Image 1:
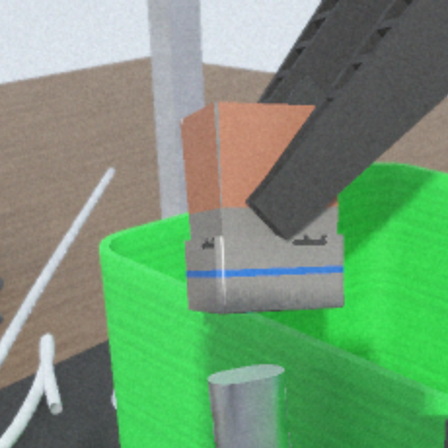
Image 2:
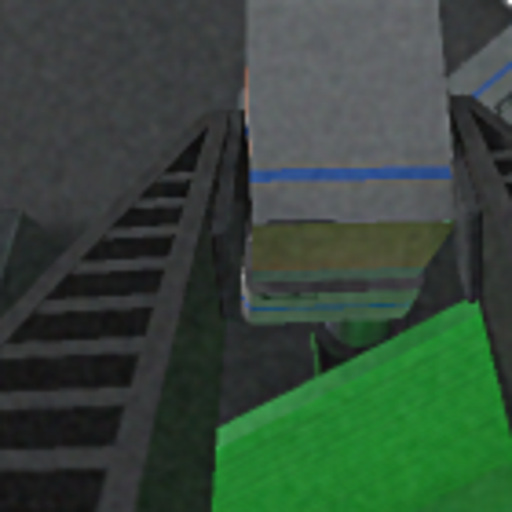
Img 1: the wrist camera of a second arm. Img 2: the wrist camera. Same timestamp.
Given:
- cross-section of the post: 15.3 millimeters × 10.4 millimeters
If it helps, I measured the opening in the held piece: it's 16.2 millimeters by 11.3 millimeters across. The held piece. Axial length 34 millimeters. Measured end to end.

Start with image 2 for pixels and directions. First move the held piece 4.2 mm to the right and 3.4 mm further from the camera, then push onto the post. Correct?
No. Swing the held piece's rear end 7° to the left and 6° further from the camera, pivoting on its leading end. Then make that move, and guide it straight on.
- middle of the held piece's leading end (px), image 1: (264, 309)
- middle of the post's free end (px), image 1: (245, 374)
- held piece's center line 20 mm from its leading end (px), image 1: (260, 197)
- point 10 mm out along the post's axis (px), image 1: (240, 323)
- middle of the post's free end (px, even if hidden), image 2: (356, 238)
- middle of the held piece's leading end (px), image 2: (320, 223)
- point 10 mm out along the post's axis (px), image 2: (354, 205)
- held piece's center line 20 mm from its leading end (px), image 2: (335, 162)
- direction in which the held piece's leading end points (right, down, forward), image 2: [-0.18, 0.38, 0.91]
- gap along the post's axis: 12.8 mm
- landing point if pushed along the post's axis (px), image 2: (325, 264)
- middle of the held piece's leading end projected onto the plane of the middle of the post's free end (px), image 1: (270, 375)
